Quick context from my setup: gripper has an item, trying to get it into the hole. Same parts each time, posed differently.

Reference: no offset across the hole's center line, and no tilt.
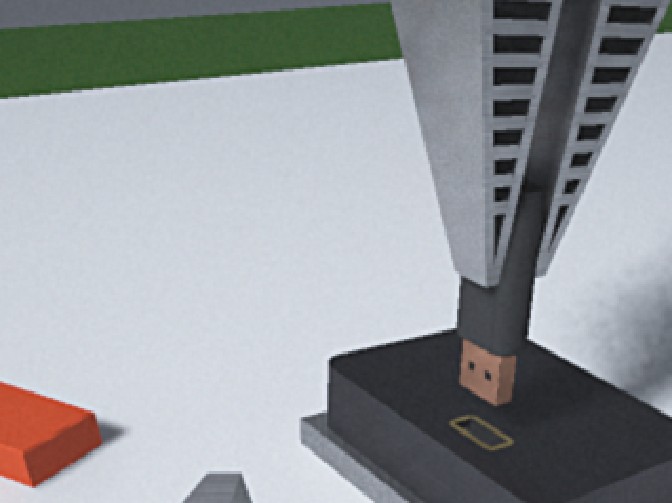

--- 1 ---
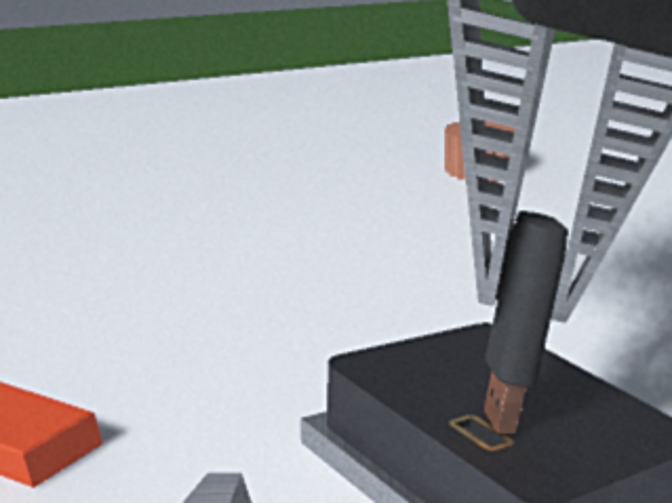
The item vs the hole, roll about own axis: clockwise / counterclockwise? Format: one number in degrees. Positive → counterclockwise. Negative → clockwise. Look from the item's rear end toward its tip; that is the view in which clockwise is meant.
-27
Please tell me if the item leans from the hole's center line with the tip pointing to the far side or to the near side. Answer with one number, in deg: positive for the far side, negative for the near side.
-5
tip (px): (499, 422)

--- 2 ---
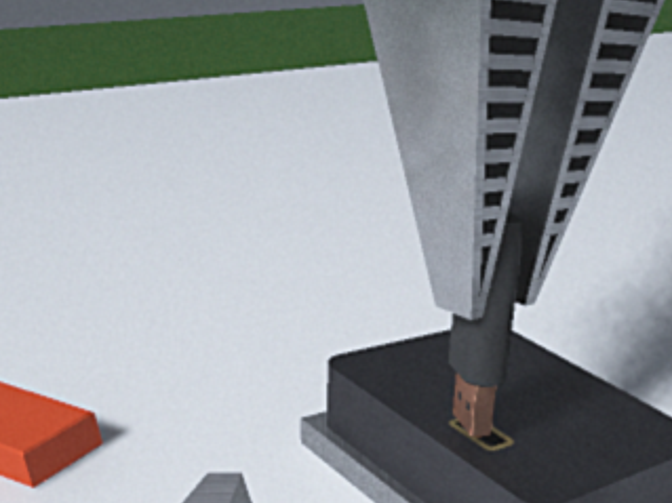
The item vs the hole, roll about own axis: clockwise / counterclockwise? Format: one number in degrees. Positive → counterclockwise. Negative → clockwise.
-20
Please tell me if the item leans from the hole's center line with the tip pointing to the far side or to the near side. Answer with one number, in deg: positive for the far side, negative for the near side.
-4
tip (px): (471, 424)

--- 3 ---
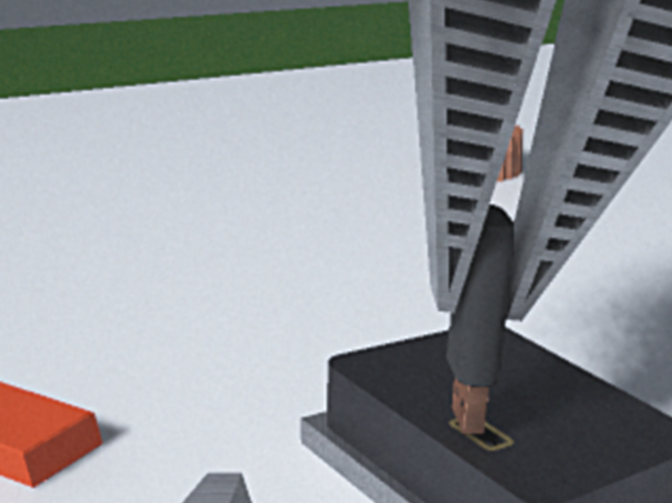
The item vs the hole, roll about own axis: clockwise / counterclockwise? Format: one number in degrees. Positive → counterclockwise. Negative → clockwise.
-27
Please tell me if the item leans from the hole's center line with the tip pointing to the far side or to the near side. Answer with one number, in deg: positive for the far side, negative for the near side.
0
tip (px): (467, 420)

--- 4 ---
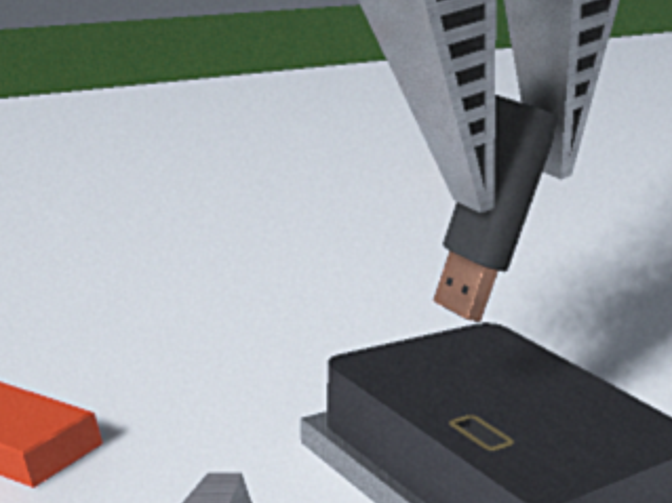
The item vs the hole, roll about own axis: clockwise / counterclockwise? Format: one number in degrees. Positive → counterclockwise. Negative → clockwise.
0
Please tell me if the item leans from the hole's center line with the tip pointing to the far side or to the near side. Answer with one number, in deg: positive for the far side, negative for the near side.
-13
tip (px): (456, 312)

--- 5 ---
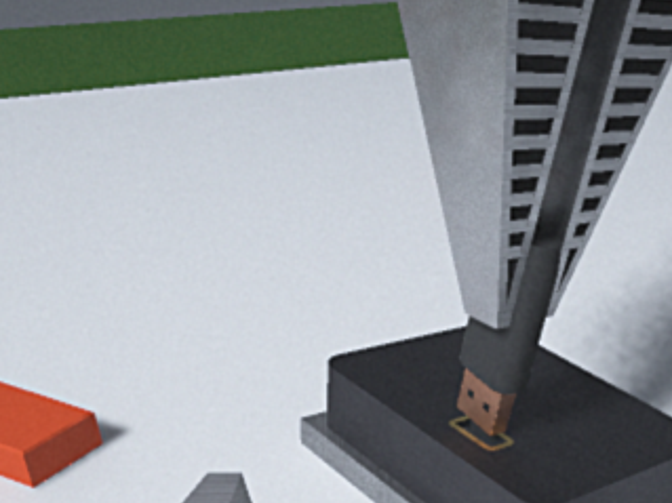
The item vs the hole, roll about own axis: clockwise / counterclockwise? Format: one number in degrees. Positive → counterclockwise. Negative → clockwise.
1
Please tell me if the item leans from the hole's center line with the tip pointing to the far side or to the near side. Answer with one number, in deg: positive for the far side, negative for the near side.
6
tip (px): (480, 419)

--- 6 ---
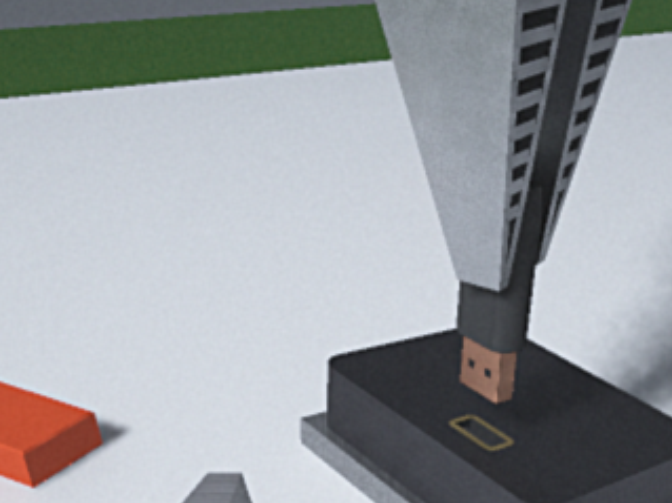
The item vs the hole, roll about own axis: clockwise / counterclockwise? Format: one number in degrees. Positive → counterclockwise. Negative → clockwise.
0
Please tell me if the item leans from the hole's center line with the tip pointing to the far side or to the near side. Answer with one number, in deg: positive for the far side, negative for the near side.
0
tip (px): (485, 390)

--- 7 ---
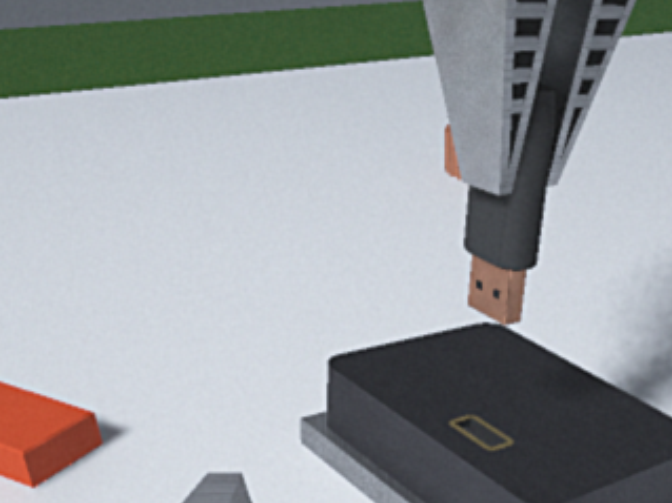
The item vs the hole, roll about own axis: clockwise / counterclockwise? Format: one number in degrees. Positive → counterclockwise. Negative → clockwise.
0
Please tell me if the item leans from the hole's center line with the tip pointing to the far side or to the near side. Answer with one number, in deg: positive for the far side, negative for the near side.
0
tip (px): (493, 314)
